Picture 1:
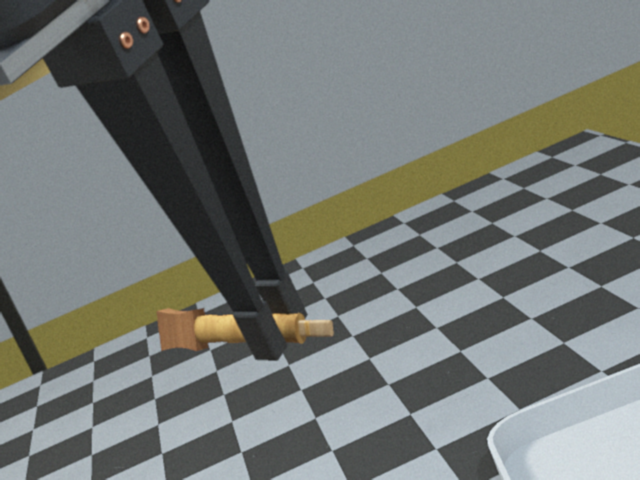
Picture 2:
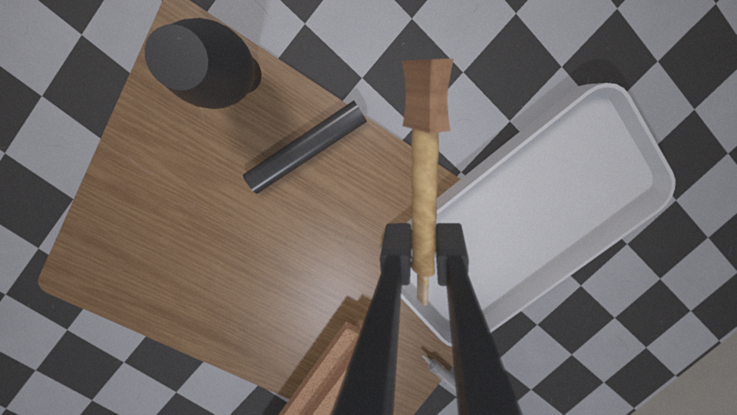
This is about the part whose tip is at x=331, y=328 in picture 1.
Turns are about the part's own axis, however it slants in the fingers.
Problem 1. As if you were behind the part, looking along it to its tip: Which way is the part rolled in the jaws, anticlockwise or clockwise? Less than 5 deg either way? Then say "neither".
Anticlockwise
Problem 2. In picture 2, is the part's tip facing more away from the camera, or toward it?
Away
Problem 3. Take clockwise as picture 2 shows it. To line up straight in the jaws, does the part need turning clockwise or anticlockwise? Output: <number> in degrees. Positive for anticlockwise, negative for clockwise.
-31.8
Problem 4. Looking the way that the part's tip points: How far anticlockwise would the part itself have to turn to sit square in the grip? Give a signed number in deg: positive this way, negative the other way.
-31.8
